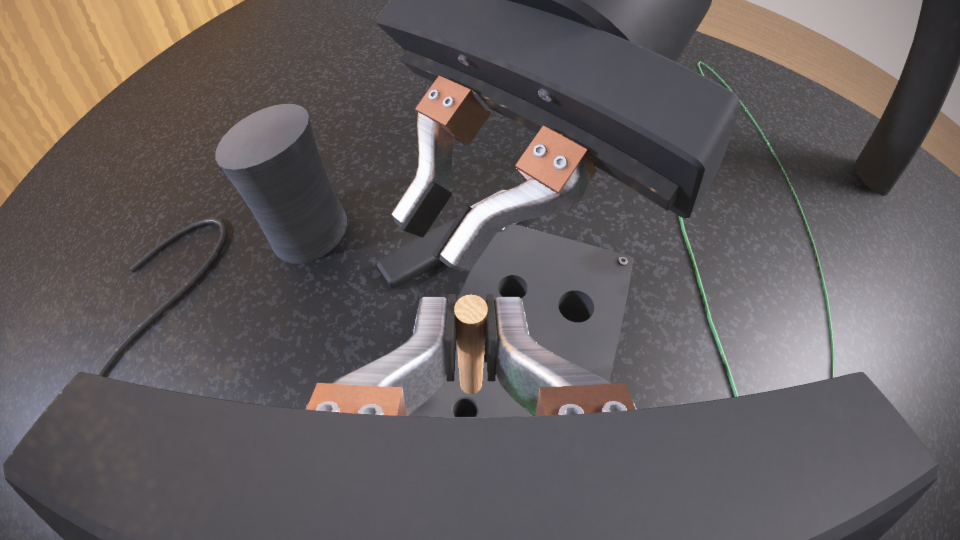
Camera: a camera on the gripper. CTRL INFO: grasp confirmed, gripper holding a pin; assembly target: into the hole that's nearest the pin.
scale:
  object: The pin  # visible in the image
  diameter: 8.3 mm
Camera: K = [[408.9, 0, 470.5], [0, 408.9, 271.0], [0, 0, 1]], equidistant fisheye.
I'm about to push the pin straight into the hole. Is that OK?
No. Swing the pin's rear end 3° left, pivoting on its leading end. Move the pin 4.2 mm left and 5.2 mm to the near side. Then guide it straight in.

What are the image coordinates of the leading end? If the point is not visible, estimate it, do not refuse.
[470, 383]

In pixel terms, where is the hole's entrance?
[465, 409]

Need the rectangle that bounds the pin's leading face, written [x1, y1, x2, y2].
[460, 373, 481, 394]

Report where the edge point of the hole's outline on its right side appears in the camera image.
[477, 407]

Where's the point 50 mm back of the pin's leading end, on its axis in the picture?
[470, 324]

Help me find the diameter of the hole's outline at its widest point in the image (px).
25 px

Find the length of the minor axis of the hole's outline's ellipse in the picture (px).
23 px

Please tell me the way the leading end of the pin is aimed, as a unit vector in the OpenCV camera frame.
[0.00, 0.56, 0.83]

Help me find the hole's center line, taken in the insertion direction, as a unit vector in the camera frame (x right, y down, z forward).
[0.05, 0.56, 0.83]

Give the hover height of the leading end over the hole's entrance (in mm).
16.4 mm

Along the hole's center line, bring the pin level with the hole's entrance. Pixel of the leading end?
[472, 396]

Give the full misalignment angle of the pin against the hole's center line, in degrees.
3°
